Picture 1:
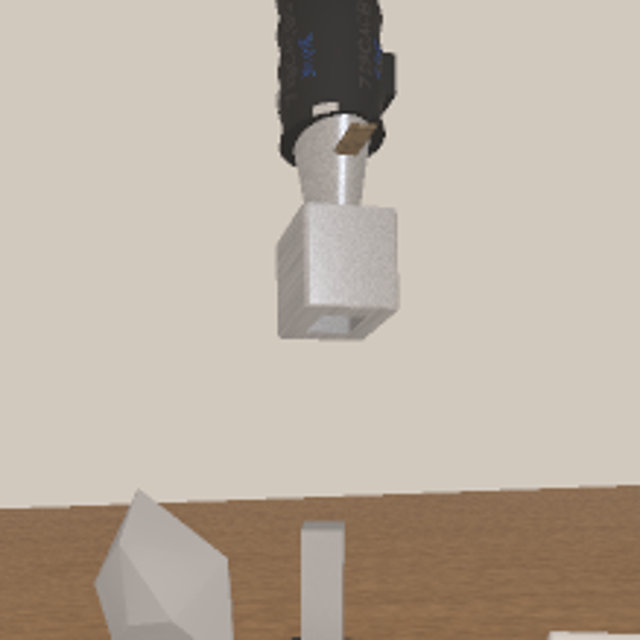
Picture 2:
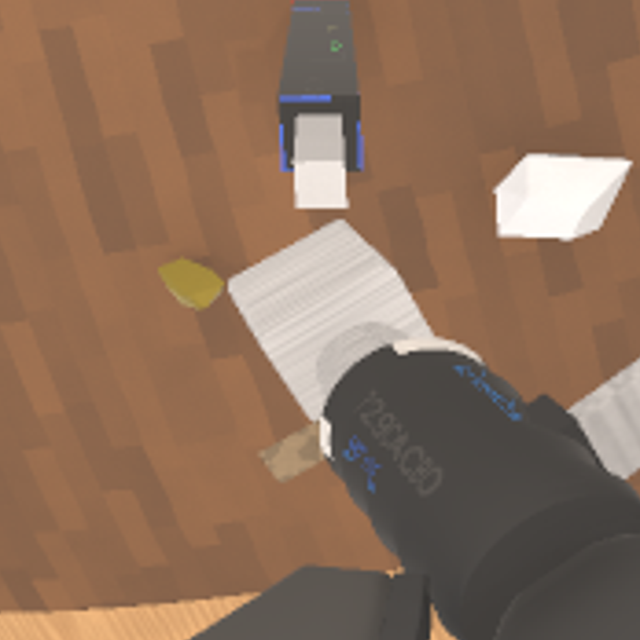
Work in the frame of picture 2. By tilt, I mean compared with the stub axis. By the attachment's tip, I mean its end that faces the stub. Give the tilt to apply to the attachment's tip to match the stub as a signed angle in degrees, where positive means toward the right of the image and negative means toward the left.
+17°
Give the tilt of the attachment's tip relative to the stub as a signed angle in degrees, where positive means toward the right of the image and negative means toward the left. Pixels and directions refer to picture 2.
-17°
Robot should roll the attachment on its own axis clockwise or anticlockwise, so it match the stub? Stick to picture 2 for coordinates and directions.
clockwise
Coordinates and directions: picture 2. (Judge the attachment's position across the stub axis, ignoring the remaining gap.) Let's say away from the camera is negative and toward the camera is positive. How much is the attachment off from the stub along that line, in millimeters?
-1.9 mm
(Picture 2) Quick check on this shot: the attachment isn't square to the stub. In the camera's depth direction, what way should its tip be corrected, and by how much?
Toward the camera, 4°
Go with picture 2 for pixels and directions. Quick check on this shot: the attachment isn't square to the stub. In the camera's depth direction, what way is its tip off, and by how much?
Away from the camera, 4°
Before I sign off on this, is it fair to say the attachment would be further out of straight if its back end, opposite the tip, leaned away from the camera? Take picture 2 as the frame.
No
